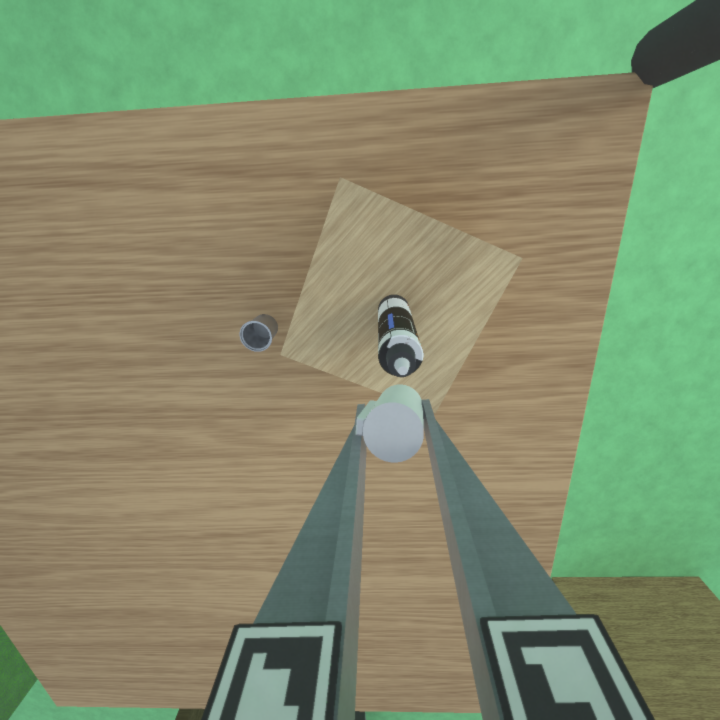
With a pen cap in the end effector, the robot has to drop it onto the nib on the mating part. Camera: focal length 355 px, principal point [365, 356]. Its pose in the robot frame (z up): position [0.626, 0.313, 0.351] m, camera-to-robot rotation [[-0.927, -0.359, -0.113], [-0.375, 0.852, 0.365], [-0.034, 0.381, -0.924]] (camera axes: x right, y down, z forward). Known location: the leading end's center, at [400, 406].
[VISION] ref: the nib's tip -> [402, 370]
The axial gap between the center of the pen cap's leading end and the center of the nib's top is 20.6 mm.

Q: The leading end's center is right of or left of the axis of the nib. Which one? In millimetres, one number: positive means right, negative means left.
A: -2.9
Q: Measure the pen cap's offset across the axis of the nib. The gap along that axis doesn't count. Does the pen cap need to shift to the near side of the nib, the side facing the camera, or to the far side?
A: near
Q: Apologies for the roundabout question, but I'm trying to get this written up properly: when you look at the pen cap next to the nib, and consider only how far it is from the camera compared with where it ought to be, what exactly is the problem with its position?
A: It's too far from the camera
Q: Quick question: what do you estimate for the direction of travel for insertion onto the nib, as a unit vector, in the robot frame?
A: [0.00, 0.00, -1.00]
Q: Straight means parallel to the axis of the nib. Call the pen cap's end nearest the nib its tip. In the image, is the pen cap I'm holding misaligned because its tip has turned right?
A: Yes
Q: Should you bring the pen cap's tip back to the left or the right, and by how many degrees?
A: The left, 4°
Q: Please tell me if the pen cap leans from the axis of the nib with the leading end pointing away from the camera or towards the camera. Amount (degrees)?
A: 20° away
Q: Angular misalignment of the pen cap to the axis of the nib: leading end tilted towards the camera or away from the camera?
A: Away
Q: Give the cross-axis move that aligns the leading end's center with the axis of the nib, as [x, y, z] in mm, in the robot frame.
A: [0.2, -6.0, 0.0]
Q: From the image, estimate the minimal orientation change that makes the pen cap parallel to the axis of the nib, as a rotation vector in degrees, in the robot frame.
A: [-15, -14, 0]
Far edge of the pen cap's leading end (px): [402, 428]
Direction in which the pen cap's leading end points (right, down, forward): [0.15, -0.06, 0.99]
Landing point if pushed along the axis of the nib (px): [397, 382]
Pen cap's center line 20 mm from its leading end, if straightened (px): [403, 437]
